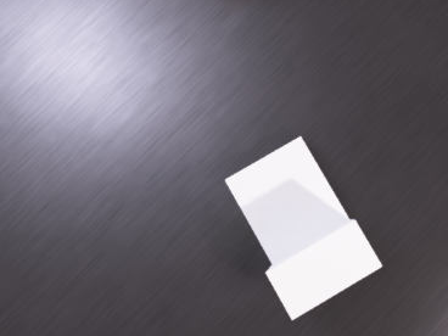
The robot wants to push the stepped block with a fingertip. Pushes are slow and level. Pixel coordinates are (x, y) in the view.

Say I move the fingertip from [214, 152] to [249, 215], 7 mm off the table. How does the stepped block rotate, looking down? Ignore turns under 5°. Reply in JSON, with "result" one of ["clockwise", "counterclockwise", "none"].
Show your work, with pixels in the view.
In the view, it goes mostly down.
The center of mass is at [309, 240].
The push's line passes left of the center of mass.
Pushing down, left of the center of mass, turns it counterclockwise.
Answer: {"result": "counterclockwise"}
